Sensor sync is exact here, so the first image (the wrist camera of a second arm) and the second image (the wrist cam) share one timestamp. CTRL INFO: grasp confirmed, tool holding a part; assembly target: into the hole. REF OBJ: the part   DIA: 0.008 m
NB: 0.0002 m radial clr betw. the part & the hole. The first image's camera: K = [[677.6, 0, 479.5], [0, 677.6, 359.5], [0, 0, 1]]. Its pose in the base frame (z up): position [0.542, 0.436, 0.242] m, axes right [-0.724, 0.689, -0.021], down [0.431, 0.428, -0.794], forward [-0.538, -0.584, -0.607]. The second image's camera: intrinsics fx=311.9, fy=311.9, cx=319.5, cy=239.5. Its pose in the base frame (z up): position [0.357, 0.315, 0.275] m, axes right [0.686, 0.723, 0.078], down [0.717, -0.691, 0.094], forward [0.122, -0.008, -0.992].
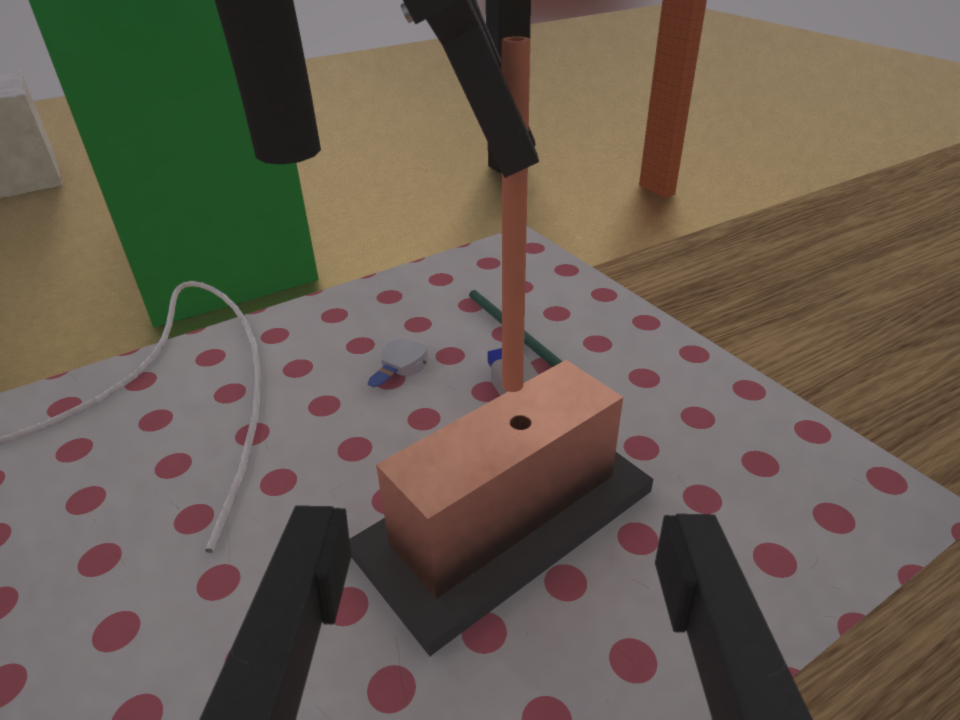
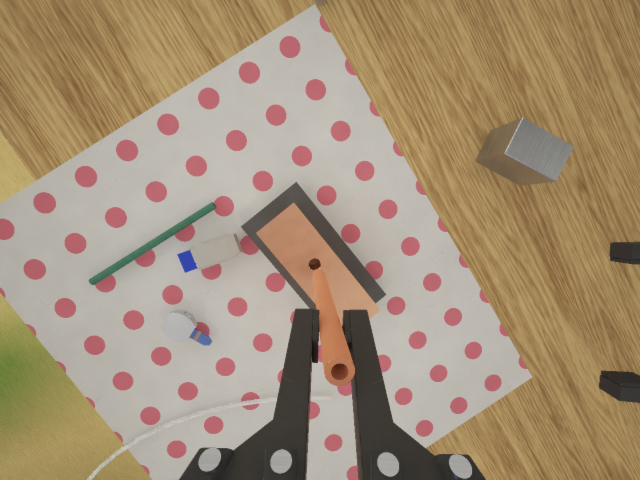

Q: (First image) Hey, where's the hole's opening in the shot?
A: (520, 422)

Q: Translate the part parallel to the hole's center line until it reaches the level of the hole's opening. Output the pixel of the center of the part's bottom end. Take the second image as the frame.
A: (316, 269)

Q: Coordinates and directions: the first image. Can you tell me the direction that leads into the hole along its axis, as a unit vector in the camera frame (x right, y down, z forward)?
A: [0.02, 0.79, 0.61]

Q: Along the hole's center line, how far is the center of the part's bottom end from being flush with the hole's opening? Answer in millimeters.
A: 20 mm

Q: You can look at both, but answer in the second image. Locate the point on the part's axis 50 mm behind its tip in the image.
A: (323, 296)

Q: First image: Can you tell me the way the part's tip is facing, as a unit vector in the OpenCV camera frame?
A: [0.02, 0.81, 0.58]

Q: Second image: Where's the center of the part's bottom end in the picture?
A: (318, 274)

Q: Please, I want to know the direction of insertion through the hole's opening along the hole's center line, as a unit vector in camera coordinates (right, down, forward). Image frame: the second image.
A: [-0.08, -0.09, 0.99]

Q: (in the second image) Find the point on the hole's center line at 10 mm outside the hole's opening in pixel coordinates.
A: (315, 267)

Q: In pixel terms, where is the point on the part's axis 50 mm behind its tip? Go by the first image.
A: (513, 269)

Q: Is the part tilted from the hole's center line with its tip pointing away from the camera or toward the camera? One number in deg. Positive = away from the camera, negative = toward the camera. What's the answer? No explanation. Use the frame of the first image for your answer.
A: -1.7

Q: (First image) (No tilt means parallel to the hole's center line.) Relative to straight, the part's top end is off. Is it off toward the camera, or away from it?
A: away

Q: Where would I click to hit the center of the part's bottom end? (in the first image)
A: (512, 385)

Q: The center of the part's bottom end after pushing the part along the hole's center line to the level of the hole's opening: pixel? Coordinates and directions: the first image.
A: (512, 424)

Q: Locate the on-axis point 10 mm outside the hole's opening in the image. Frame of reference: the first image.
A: (520, 403)

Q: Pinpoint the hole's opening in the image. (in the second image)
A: (314, 264)

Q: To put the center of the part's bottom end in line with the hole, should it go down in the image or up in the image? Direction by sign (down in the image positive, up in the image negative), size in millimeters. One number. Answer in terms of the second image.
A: -3

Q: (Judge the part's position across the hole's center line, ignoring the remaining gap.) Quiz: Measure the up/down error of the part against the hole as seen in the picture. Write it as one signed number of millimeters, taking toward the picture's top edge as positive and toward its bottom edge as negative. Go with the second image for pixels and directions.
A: -3 mm
